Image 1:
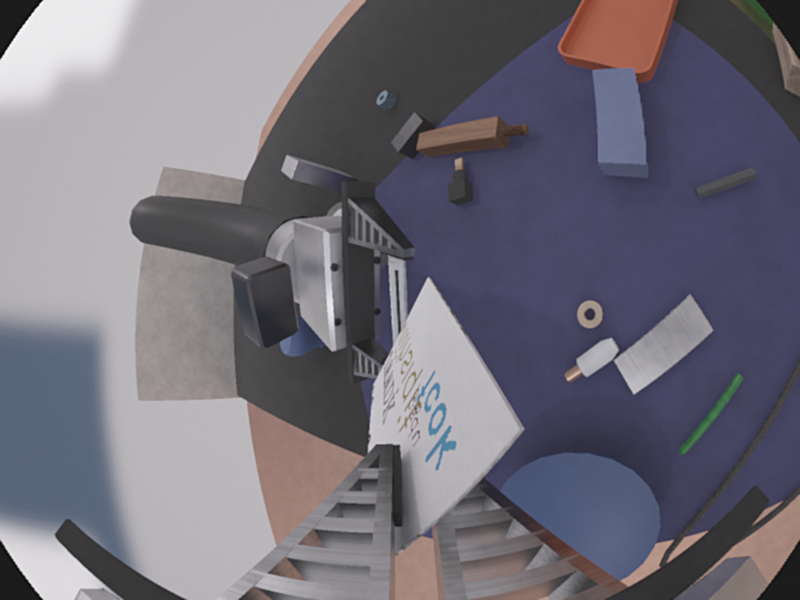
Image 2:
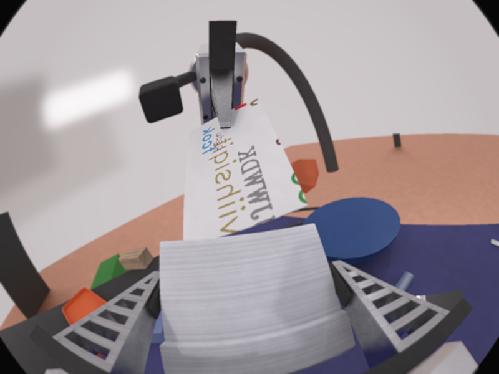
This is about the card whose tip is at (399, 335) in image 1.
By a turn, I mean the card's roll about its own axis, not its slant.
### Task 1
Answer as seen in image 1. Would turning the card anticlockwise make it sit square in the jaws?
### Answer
yes

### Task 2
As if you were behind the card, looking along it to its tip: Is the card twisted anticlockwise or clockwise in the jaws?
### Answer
clockwise

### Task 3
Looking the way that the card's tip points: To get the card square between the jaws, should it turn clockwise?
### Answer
no

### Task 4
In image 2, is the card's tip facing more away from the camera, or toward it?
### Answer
toward

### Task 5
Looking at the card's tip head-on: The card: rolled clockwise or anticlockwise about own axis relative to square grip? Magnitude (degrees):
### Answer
28° anticlockwise
